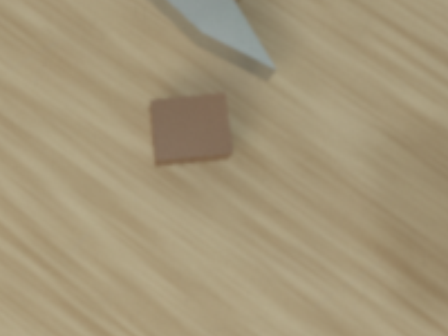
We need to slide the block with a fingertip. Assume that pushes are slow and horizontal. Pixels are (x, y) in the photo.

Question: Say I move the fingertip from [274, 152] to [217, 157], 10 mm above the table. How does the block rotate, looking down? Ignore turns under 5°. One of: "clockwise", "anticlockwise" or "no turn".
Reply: clockwise
